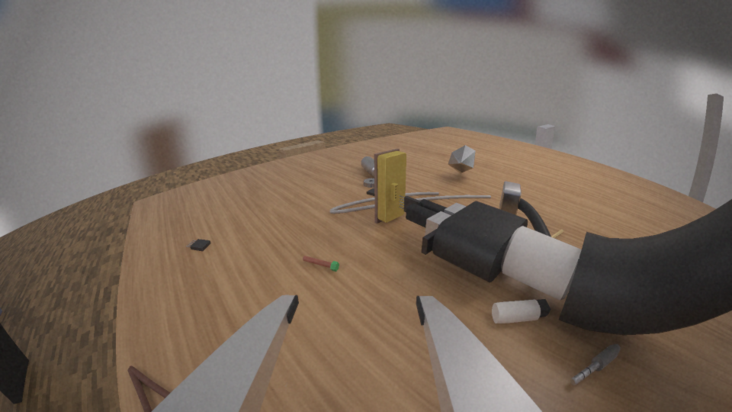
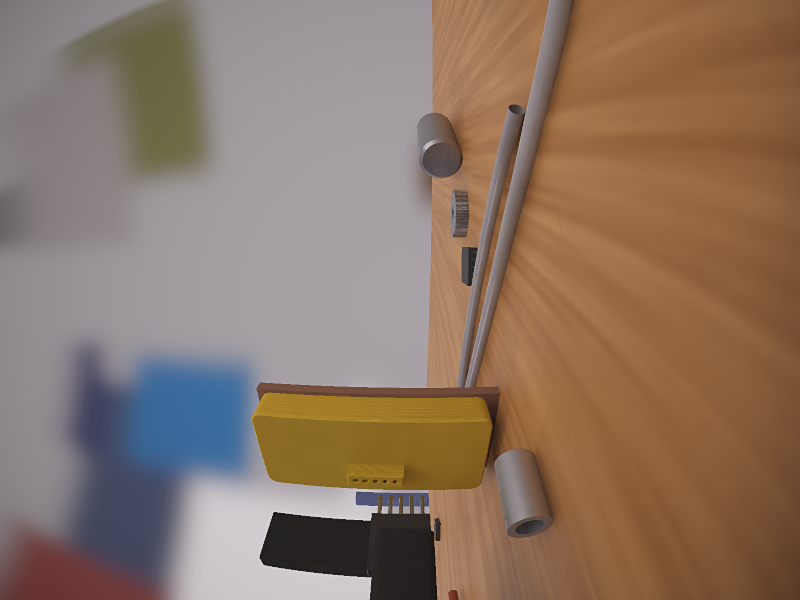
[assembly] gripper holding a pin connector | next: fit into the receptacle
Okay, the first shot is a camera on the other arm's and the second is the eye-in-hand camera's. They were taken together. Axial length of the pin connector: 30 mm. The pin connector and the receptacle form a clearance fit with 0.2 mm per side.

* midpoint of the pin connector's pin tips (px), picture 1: x=399, y=201
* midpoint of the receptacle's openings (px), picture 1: x=395, y=192
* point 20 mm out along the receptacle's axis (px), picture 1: x=408, y=197
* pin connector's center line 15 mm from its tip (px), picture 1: x=409, y=205
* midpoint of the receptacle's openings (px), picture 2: x=375, y=481
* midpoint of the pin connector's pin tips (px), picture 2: x=401, y=496
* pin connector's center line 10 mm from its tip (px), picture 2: x=400, y=519
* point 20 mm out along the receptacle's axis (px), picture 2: x=371, y=527
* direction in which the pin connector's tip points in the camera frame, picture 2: [0.02, -0.36, 0.93]
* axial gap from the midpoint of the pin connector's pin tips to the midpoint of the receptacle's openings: 6.5 mm
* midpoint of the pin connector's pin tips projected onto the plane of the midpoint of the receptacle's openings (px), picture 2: x=401, y=482
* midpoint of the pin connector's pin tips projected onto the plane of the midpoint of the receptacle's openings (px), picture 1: x=395, y=199

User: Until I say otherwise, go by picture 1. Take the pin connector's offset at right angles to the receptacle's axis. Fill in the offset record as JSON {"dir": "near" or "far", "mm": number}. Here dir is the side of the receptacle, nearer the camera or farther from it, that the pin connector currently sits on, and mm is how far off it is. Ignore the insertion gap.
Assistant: {"dir": "far", "mm": 4.4}

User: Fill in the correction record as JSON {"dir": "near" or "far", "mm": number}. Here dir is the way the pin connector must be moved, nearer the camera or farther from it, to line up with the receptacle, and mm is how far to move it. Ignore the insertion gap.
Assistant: {"dir": "near", "mm": 4.4}
